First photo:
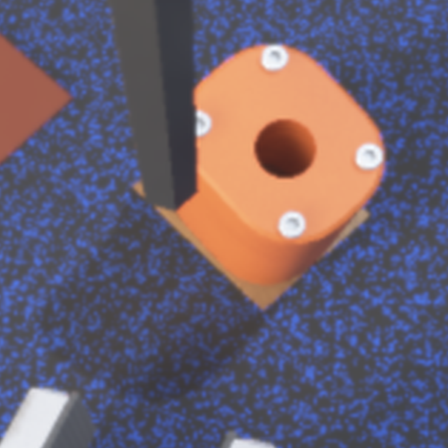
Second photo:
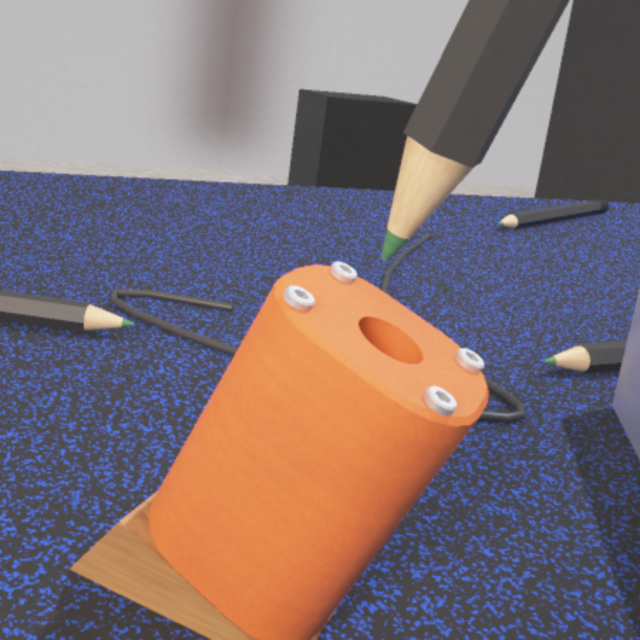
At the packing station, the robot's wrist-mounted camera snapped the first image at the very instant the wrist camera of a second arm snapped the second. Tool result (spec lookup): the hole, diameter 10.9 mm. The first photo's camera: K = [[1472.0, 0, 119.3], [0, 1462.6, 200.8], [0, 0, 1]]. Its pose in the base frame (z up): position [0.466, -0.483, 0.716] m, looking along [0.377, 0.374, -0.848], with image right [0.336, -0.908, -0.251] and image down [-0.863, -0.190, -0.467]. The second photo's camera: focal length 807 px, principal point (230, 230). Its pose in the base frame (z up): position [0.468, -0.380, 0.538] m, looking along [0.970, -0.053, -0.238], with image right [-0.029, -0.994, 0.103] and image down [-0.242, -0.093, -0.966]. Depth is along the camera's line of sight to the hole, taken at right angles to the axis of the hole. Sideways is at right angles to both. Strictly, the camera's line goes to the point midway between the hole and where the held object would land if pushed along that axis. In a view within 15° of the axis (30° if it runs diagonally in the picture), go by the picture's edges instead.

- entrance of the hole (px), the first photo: (285, 148)
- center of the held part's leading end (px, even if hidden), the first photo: (171, 205)
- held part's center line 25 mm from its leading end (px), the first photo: (166, 163)
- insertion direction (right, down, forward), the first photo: [0.00, 0.21, 0.98]
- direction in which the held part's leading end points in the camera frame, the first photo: [0.06, 0.24, 0.97]
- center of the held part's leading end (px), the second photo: (384, 258)
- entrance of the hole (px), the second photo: (390, 339)
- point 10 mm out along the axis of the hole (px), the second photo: (425, 286)
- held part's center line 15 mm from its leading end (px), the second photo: (445, 142)
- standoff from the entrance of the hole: 19 mm
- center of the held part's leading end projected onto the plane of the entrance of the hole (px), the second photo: (309, 380)
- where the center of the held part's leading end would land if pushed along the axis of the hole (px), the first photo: (167, 227)
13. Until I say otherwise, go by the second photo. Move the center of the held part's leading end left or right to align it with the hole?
right
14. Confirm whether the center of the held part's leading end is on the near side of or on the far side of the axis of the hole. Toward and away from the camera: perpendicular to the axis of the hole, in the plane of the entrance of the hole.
near side
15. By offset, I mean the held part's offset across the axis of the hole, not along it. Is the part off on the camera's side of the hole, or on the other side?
the camera's side
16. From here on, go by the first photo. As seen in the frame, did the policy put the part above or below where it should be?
Below
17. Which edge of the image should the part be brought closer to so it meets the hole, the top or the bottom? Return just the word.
top
